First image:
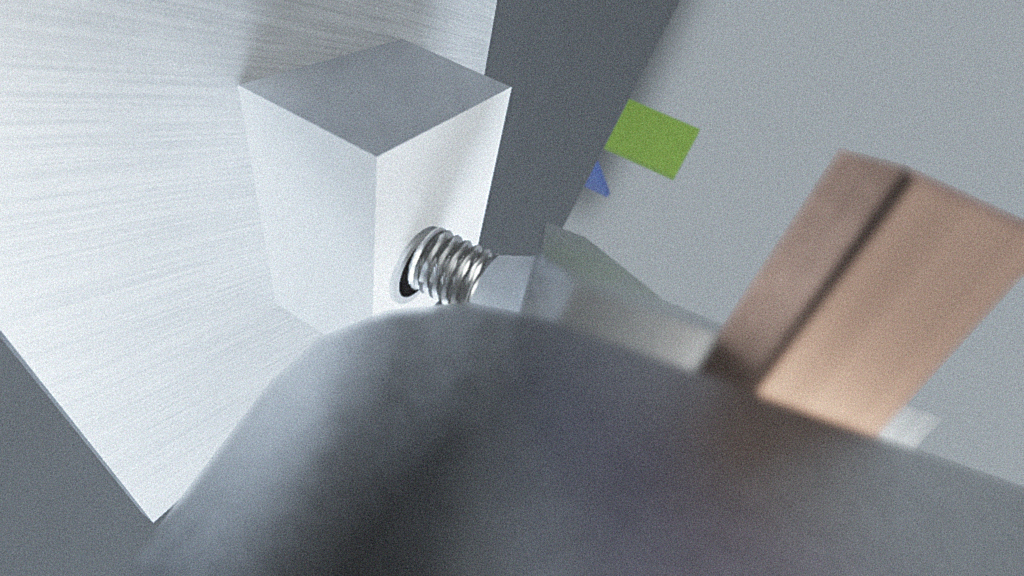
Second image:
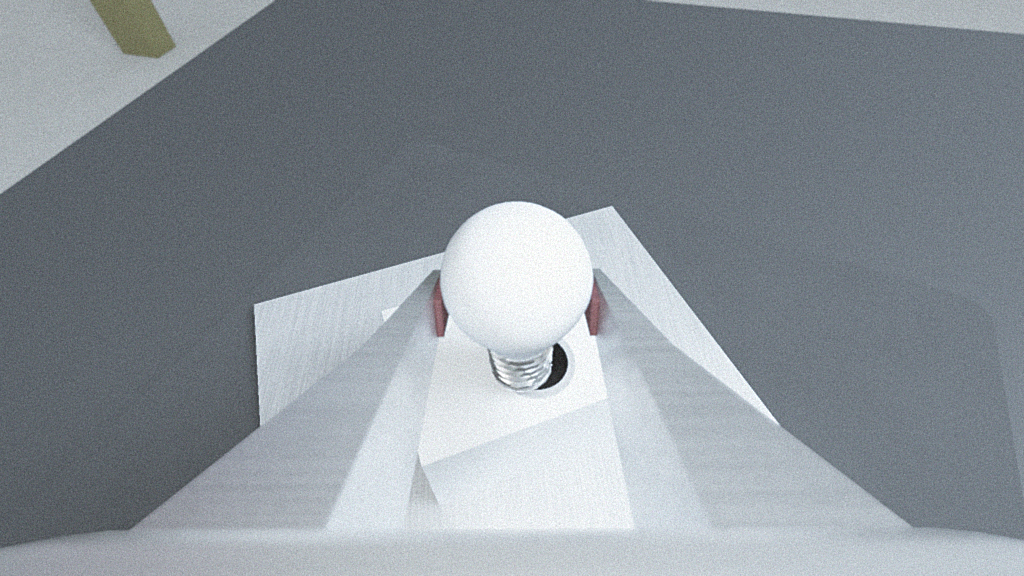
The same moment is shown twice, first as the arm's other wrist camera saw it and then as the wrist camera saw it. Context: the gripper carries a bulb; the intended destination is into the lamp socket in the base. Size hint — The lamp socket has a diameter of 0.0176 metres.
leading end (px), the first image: (427, 257)
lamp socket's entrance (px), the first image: (420, 267)
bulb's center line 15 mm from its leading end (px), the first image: (479, 284)
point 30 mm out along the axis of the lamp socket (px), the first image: (522, 324)
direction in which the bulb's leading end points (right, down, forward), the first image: [-0.87, -0.44, 0.22]
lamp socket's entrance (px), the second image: (536, 361)
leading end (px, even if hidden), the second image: (520, 365)
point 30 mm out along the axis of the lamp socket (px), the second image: (540, 295)
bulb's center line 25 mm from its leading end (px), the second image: (518, 311)
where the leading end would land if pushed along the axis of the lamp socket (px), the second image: (520, 369)
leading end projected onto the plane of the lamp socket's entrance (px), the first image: (421, 253)

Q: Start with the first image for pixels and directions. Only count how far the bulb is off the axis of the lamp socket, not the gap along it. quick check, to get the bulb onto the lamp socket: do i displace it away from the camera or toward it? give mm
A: away from the camera, 4.1 mm

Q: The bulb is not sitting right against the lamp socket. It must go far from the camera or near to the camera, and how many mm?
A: Far from the camera, by 4.1 mm.

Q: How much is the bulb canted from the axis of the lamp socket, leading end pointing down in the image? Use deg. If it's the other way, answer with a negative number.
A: 1.7

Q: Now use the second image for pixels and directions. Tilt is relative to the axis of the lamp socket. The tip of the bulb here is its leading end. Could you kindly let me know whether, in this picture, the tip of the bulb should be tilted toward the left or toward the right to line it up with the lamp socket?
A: The tip should be tilted toward the left.

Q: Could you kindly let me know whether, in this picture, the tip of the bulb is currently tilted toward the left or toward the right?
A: The tip is tilted toward the right.
